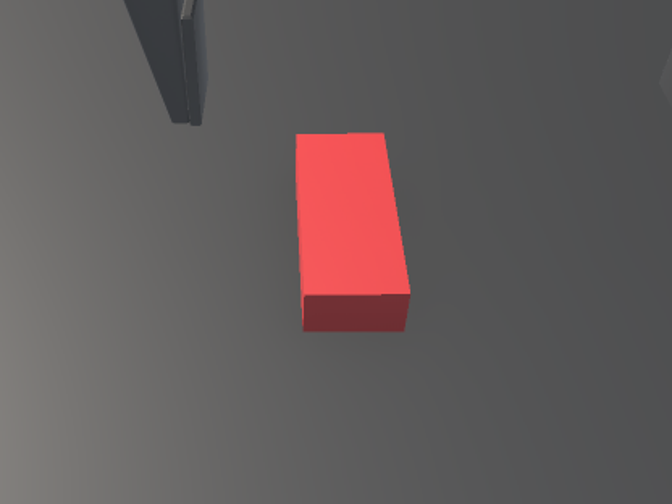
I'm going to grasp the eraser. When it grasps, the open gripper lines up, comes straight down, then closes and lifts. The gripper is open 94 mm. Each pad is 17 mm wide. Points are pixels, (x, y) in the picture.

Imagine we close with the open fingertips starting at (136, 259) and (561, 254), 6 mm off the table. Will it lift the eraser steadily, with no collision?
Yes.
